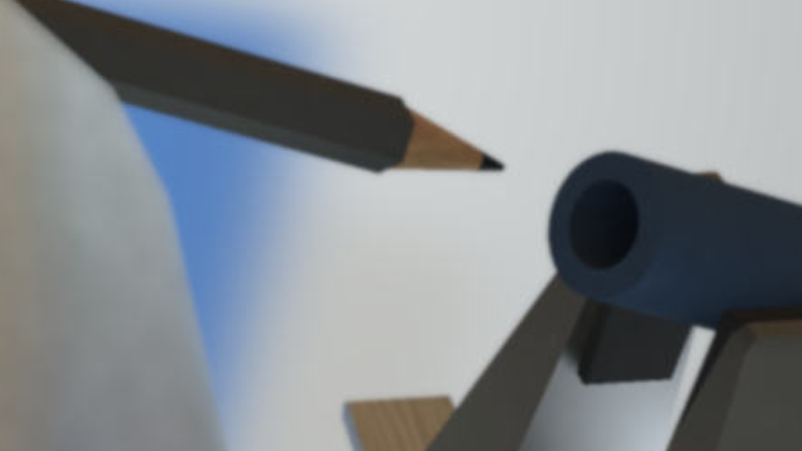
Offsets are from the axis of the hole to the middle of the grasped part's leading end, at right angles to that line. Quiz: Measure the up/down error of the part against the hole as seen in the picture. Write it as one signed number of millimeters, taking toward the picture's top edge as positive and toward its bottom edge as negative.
+2.9 mm

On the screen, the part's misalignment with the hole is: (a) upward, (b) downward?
(a) upward

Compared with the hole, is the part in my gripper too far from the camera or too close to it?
It's too far from the camera.

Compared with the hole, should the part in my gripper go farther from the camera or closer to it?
It should go closer to the camera.
